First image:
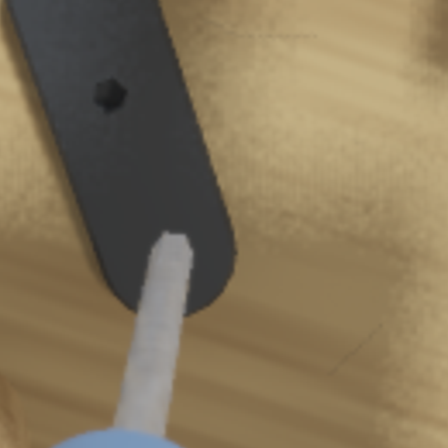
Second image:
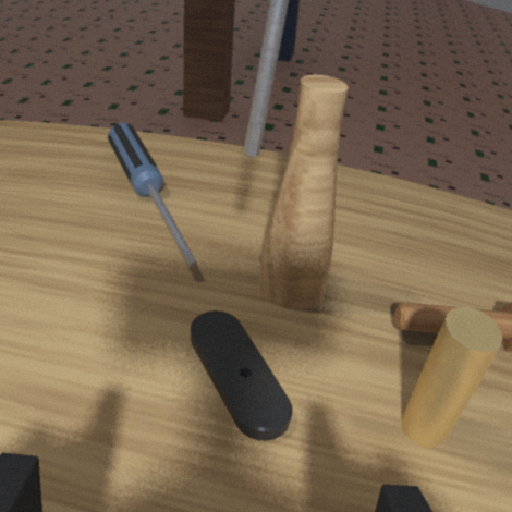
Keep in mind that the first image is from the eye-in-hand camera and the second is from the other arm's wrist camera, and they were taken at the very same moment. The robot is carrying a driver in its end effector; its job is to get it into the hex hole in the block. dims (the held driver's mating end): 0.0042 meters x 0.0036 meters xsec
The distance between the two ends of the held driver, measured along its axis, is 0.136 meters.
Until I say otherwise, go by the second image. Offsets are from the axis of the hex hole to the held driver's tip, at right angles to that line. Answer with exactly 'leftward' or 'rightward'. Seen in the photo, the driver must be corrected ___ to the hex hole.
rightward

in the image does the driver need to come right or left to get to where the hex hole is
right

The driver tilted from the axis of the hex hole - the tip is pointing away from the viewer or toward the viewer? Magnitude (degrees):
Toward, 2.5°

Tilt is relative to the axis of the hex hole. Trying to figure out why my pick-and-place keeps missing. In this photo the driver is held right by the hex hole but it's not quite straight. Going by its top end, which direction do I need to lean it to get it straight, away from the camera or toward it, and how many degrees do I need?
Toward the camera, 2.5°

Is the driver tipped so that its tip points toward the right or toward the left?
Its tip points toward the left.

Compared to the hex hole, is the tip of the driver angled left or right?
Left.

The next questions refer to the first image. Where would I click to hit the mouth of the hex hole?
[109, 96]

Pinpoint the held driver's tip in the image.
[172, 250]

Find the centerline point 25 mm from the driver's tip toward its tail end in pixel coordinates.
[158, 327]

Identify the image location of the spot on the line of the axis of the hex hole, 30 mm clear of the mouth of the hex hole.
[112, 139]

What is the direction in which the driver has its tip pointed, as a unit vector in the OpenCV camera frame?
[0.15, -0.45, 0.88]

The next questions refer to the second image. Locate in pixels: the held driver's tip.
[251, 154]

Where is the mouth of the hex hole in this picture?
[245, 371]

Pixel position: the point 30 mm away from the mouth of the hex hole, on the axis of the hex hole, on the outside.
[253, 312]

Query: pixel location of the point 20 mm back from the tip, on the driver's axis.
[263, 85]

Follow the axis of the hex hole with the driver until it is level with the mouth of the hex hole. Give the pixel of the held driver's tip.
[230, 373]

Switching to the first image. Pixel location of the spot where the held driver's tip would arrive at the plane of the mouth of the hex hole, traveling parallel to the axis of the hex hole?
[147, 91]

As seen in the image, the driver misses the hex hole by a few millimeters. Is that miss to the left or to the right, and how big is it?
To the right, 5.5 mm
